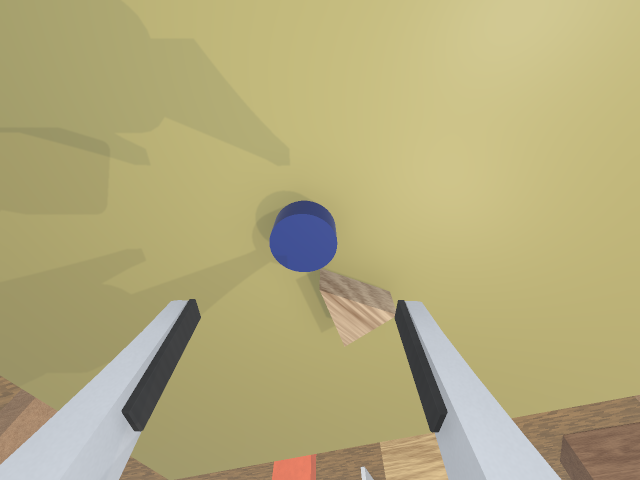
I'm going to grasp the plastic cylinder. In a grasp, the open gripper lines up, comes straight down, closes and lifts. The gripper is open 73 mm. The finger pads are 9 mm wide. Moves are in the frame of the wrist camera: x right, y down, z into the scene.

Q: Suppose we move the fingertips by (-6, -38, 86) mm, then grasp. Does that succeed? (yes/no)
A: yes

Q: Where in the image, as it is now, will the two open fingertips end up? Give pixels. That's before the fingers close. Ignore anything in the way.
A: (246, 221) and (351, 222)

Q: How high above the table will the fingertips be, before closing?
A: 2 mm
